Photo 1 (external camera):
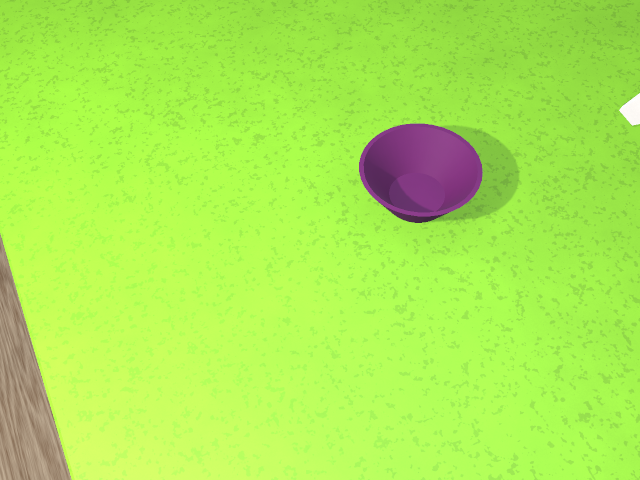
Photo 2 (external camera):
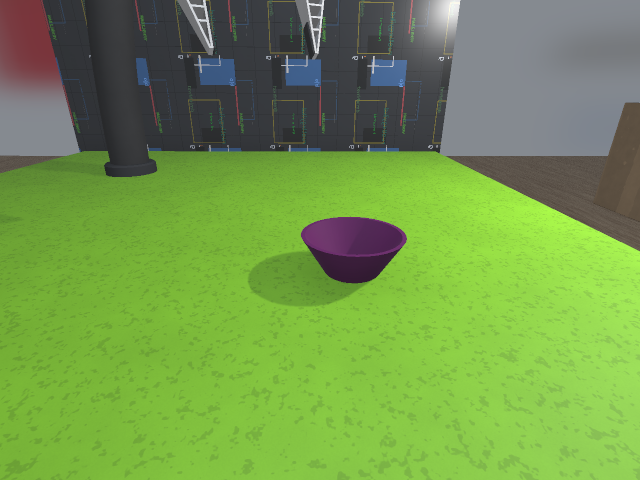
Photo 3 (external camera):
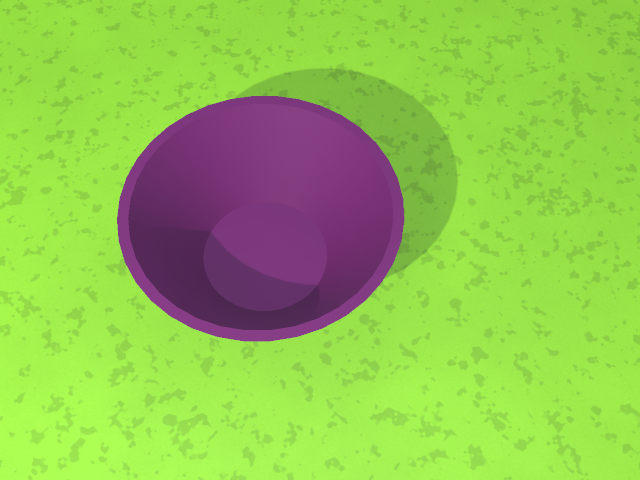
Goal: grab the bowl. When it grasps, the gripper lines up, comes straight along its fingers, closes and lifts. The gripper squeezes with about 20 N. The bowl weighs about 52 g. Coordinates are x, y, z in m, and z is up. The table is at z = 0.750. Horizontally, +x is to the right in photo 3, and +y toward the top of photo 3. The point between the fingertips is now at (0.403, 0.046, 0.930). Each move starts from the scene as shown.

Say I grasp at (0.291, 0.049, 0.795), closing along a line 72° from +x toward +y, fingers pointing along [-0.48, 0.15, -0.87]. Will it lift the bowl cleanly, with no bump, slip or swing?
No

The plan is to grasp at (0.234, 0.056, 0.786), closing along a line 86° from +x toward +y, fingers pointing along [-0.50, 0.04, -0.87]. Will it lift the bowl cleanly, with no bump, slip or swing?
No.

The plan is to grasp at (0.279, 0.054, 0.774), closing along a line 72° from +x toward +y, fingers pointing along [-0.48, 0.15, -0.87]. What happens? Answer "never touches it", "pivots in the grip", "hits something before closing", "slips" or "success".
success

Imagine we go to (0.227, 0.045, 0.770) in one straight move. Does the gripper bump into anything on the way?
Yes.

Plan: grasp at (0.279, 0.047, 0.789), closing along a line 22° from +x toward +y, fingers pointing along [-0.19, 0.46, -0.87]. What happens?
The fingers miss it, and close on air.

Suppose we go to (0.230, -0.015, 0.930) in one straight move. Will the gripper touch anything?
No.

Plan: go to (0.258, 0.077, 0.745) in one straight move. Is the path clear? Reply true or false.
false

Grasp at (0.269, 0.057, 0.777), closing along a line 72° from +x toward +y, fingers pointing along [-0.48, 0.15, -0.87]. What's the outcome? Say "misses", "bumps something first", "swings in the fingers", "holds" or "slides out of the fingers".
holds

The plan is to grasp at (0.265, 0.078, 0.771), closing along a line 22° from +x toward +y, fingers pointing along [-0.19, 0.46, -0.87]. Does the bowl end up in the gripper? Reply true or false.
true
